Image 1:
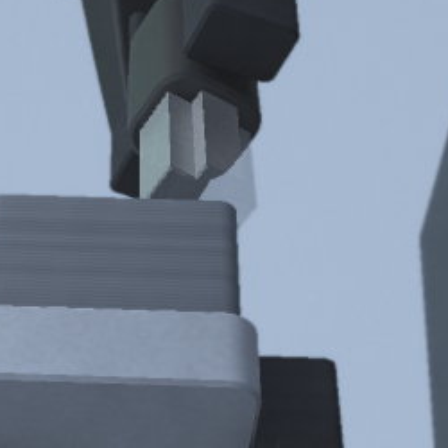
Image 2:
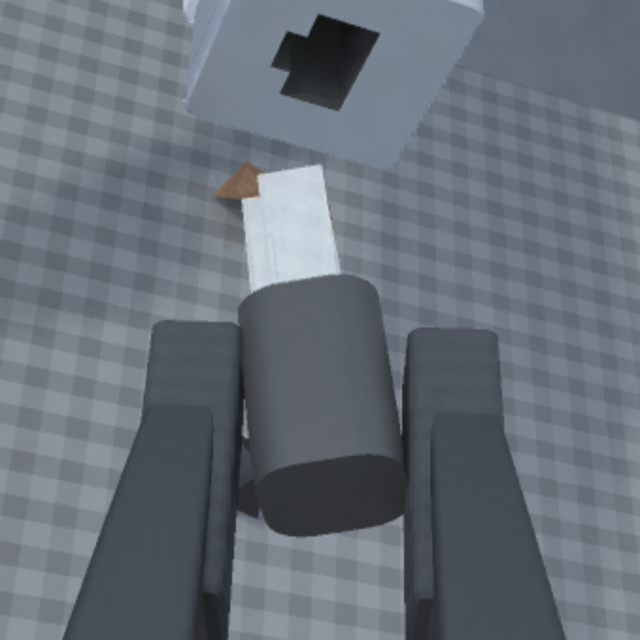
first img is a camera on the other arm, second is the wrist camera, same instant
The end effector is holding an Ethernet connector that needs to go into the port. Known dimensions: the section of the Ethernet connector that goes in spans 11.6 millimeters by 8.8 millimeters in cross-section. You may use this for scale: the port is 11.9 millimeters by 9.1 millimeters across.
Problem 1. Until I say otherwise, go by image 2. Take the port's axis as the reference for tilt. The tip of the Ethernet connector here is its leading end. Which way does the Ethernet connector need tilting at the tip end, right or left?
Right
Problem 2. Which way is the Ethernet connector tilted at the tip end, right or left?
Left
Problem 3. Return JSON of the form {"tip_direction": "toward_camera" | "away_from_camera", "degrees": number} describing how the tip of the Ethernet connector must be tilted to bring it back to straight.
{"tip_direction": "away_from_camera", "degrees": 2}
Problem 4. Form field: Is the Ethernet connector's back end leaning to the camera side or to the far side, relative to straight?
The back end leans 2° to the far side.
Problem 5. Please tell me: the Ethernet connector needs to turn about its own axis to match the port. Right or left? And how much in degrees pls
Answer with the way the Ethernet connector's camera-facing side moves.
Right, 28 degrees
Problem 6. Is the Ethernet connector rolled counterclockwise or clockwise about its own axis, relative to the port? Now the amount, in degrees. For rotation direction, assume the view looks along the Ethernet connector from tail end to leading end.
Counterclockwise, 28 degrees
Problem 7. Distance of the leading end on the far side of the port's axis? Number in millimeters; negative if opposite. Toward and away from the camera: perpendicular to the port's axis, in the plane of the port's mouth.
+10
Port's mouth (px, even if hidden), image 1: (108, 276)
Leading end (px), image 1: (198, 207)
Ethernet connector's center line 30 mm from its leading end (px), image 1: (191, 63)
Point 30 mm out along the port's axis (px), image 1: (115, 91)
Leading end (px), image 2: (297, 204)
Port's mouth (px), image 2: (328, 64)
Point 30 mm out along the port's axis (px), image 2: (322, 283)
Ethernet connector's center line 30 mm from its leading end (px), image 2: (327, 448)
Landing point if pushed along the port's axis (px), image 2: (300, 129)
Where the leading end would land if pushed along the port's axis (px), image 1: (200, 282)
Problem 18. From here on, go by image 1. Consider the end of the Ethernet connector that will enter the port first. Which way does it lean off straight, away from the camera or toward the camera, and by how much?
Toward the camera, 8°
